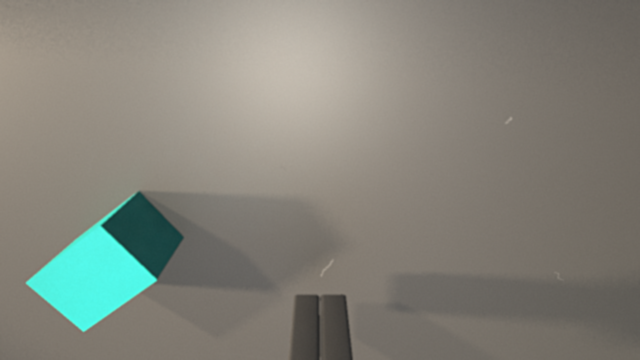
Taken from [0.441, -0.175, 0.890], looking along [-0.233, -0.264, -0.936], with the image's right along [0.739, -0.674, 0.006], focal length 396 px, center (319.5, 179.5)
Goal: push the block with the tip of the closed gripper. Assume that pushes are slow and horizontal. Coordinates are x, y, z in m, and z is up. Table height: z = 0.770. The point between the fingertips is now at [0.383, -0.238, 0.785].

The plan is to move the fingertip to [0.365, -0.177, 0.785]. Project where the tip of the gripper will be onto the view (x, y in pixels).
[132, 221]

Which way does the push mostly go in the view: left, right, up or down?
left

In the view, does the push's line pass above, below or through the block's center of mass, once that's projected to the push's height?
Above it

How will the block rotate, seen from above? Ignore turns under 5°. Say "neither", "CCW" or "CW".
CCW
